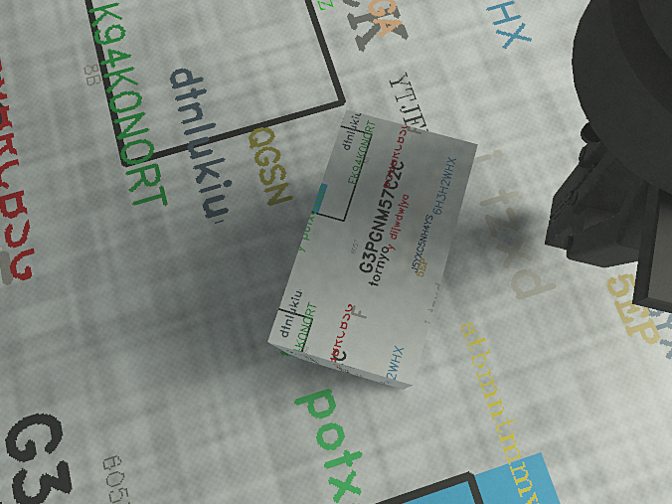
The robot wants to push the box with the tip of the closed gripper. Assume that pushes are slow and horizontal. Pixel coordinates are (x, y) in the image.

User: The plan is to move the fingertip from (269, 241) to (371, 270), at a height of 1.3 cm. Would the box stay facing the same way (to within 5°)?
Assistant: Yes

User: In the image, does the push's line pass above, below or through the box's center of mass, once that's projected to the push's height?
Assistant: Through it

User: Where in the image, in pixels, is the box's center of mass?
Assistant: (377, 260)

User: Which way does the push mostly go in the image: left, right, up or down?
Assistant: right
